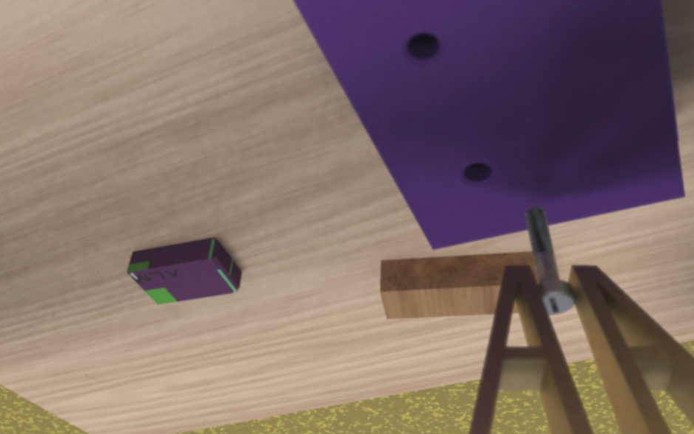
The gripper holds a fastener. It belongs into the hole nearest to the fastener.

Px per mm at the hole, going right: 5.1

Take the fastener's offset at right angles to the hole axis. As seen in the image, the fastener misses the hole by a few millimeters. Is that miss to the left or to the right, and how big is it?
To the right, 10 mm
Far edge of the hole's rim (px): (479, 184)
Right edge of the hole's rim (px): (491, 173)
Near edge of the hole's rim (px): (476, 165)
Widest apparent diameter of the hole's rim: 28 px
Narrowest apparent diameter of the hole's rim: 19 px
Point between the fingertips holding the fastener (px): (548, 274)
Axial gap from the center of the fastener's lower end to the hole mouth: 8 mm
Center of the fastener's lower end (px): (534, 212)
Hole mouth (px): (477, 175)
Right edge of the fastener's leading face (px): (545, 211)
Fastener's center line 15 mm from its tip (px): (547, 275)

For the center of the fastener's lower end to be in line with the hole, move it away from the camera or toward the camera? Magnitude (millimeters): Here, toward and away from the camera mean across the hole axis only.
4 mm toward

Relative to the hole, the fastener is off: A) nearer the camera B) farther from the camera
B
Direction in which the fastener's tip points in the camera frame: [0.00, -0.78, 0.63]
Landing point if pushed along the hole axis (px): (530, 183)

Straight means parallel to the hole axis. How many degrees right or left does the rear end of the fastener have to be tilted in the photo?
2.9° left.
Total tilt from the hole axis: 2.9 degrees
